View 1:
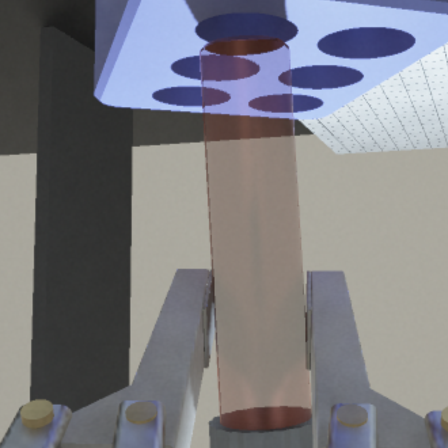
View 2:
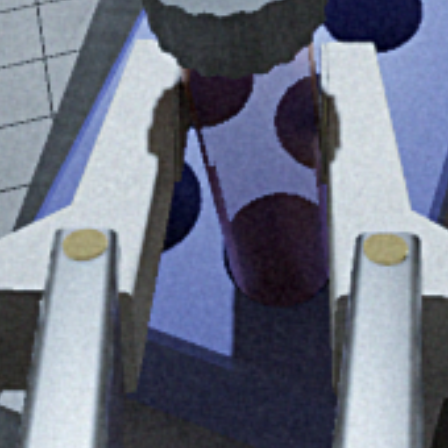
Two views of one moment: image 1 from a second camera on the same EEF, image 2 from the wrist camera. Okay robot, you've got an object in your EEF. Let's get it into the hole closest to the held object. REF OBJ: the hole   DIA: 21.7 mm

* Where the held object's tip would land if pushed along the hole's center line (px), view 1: (244, 25)
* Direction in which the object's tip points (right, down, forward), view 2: [0.07, 0.64, 0.76]

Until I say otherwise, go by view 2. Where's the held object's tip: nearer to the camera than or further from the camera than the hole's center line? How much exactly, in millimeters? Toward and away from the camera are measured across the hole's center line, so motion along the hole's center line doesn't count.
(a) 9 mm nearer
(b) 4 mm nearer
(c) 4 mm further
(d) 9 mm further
b

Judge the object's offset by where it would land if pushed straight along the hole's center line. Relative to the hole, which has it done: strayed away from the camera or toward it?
toward
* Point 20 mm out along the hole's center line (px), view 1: (247, 124)
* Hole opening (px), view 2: (281, 248)
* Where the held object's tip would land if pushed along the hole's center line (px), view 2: (282, 267)

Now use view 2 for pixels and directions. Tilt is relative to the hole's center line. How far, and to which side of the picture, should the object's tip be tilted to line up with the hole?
2° to the left

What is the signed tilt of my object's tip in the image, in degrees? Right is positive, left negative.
2°
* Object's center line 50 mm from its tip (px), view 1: (258, 291)

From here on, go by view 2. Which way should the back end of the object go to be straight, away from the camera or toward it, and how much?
Toward the camera, 5 degrees.
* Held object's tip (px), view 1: (244, 45)
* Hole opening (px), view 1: (246, 31)
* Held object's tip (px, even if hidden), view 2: (282, 259)
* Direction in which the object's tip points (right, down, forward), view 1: [-0.06, -1.00, 0.05]
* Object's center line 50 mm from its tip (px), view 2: (256, 110)
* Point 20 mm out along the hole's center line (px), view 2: (278, 205)
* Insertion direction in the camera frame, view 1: [-0.01, -0.99, 0.13]
